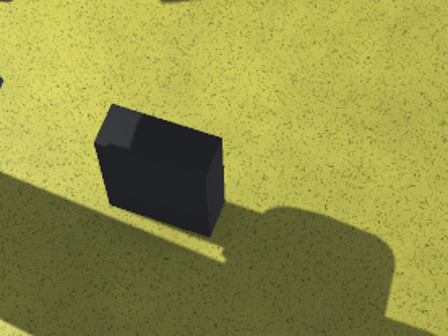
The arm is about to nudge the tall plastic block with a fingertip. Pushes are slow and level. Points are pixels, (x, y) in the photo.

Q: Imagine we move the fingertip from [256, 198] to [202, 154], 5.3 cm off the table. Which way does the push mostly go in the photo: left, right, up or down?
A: left

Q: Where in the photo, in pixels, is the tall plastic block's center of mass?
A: [162, 173]

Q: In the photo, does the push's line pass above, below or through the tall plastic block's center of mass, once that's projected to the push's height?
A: Above it

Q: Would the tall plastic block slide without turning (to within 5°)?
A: No.
